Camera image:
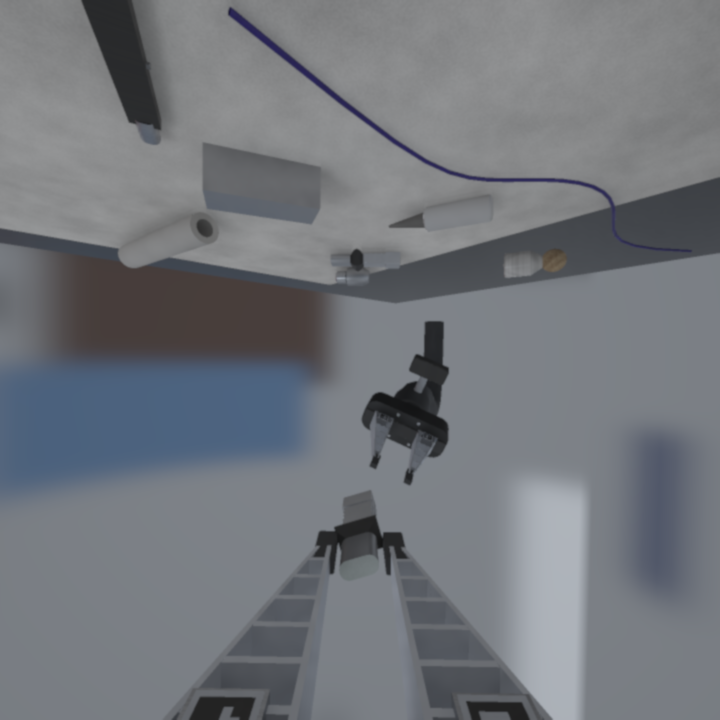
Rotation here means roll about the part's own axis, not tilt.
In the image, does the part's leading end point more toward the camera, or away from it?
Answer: away
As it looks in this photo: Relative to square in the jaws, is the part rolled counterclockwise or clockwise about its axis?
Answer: counterclockwise
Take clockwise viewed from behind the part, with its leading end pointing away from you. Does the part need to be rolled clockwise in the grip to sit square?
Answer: yes
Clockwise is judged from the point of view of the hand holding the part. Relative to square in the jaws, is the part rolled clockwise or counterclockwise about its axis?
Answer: counterclockwise
